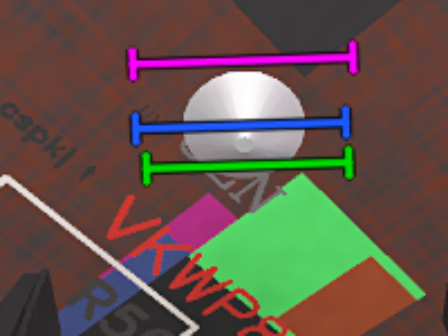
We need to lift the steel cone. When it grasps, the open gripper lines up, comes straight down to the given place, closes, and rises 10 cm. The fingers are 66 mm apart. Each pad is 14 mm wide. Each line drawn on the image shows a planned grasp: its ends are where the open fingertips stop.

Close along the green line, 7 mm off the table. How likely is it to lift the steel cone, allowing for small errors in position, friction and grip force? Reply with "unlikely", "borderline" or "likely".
unlikely
